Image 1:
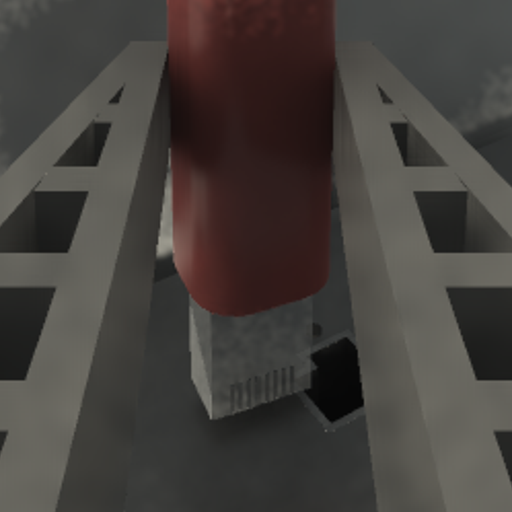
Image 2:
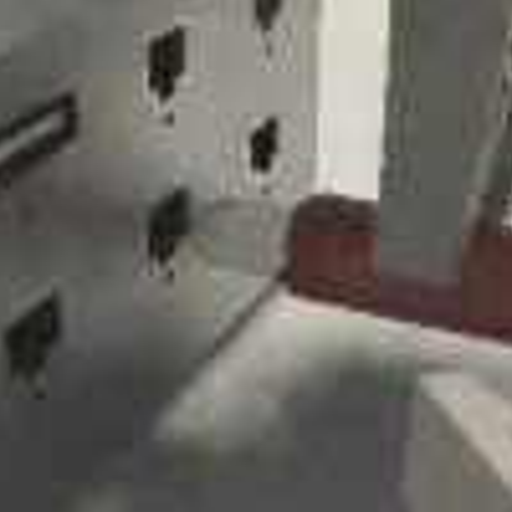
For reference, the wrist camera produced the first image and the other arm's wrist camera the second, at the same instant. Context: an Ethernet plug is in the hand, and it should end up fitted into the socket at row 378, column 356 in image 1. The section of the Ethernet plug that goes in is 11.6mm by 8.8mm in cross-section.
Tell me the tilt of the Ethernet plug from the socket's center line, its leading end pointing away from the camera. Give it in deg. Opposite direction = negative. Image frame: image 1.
-0.8
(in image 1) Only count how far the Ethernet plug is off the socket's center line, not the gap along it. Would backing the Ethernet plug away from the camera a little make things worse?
No
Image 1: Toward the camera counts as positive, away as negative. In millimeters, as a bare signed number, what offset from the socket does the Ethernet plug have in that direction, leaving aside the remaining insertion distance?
2.3
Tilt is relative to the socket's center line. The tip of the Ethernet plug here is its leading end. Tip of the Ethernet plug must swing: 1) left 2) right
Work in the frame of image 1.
2
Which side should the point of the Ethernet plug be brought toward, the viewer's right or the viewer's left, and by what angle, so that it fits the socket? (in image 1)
The viewer's right, 2.3°
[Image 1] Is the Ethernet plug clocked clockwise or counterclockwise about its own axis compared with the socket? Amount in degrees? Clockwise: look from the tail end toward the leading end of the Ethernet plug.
clockwise, 7.9°
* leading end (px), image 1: (250, 384)
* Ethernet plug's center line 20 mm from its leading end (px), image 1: (250, 227)
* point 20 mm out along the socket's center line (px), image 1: (354, 225)
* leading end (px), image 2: (210, 224)
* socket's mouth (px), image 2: (168, 222)
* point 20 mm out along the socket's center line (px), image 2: (301, 249)
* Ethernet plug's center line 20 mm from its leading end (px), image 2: (335, 249)
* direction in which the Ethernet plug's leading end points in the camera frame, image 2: [-0.82, -0.16, 0.54]
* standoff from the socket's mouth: 1.5 mm
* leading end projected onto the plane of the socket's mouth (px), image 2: (201, 222)
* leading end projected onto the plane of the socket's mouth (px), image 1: (251, 395)
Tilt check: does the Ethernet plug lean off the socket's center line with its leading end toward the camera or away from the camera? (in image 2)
away
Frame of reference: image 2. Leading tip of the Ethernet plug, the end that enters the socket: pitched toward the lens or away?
Away
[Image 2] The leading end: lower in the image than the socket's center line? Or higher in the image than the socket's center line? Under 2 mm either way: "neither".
neither
